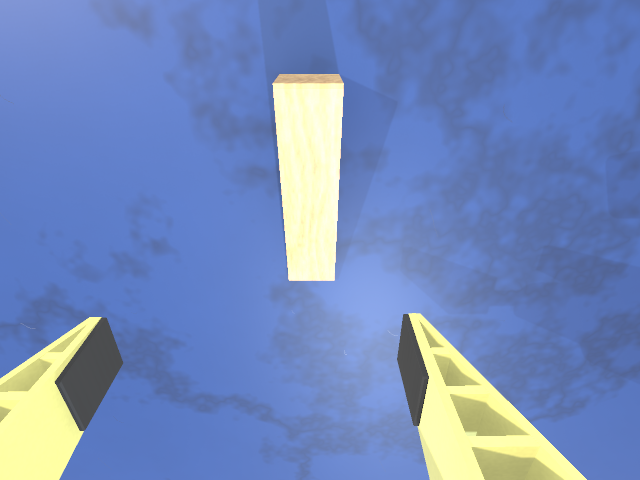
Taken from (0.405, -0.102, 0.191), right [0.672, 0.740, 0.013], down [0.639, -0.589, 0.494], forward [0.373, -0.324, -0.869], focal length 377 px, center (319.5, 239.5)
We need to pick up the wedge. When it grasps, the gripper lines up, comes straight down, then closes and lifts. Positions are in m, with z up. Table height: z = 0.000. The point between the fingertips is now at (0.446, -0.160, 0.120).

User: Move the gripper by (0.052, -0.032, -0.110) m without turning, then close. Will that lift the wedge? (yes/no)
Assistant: no

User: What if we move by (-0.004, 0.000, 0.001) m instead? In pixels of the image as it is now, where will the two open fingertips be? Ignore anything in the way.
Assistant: (99, 332) and (389, 329)

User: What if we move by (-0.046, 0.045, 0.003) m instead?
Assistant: (13, 60) and (457, 57)

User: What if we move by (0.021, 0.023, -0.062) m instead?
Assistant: (266, 226) and (446, 224)

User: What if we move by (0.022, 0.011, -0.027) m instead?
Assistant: (230, 300) and (449, 297)

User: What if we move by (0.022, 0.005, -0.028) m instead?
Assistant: (222, 307) and (435, 305)

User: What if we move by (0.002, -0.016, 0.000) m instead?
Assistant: (90, 374) and (358, 370)

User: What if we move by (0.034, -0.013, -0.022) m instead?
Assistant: (209, 364) and (415, 361)

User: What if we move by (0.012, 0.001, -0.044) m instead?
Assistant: (201, 270) and (397, 268)
